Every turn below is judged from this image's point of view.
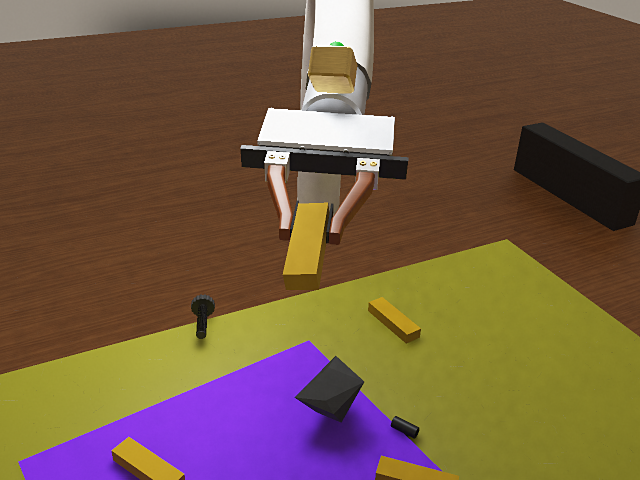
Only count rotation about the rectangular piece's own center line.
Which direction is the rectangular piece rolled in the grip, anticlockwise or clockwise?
Anticlockwise
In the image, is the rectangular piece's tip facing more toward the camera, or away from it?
Toward
